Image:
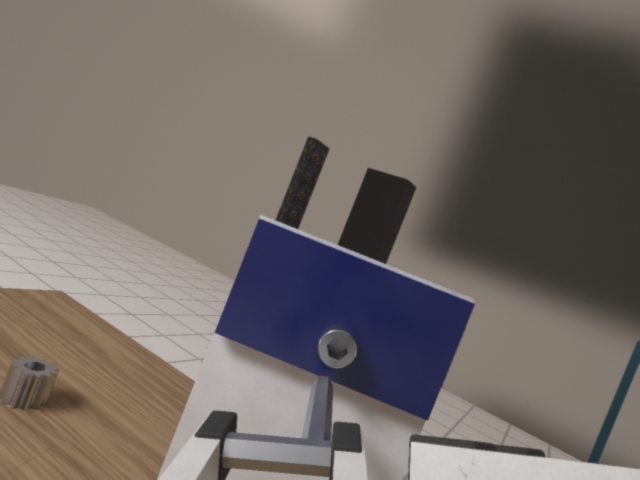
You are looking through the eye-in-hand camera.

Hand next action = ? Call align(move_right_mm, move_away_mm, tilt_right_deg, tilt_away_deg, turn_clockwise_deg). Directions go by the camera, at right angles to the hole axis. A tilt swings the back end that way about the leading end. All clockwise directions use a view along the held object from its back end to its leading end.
align(4.4, -14.9, -1, 2, 18)
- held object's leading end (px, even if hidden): (322, 385)
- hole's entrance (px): (337, 349)
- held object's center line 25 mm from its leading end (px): (320, 404)
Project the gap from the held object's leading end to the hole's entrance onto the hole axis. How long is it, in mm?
Hard to tell when looking along the axis: roughly 0 to 18 mm. A side view would settle it.
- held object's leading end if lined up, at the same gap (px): (337, 351)
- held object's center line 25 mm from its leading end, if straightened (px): (319, 406)
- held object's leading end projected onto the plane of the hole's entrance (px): (323, 382)
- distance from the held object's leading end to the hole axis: 15.5 mm
